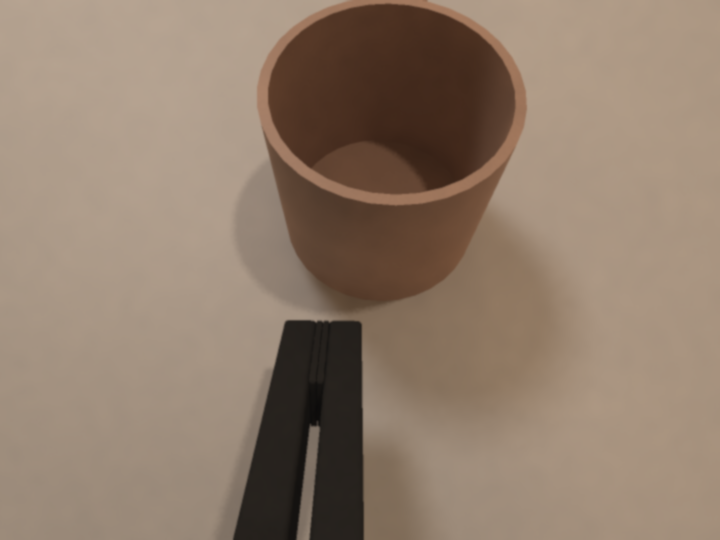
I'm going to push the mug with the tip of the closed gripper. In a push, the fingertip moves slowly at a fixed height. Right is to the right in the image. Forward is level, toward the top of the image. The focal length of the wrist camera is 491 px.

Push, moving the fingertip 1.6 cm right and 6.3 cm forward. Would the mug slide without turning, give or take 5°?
Yes.

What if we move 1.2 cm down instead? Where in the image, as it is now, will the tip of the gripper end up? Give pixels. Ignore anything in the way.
(325, 350)

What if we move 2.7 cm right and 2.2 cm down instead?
(400, 358)

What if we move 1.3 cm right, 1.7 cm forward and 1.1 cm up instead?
(362, 278)

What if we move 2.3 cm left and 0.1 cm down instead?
(253, 342)

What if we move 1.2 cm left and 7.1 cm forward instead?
(298, 159)

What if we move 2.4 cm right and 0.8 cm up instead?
(400, 334)

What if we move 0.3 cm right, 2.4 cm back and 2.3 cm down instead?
(334, 426)
